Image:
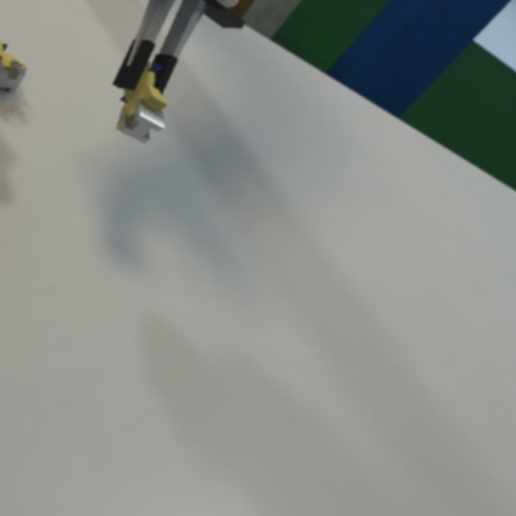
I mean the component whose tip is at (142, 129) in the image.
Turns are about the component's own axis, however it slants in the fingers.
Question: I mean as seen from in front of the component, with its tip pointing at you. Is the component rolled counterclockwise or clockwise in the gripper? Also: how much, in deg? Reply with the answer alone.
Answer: counterclockwise, 2 degrees
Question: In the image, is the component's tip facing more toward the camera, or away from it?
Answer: toward
